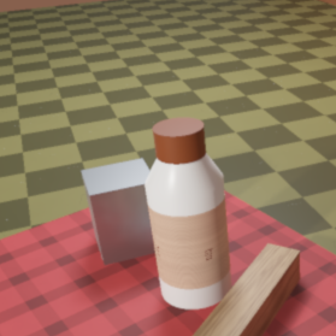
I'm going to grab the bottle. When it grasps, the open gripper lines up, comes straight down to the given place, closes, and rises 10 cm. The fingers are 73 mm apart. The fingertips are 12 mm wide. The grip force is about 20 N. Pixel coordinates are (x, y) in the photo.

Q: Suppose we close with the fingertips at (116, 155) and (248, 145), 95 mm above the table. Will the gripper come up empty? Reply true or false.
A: false
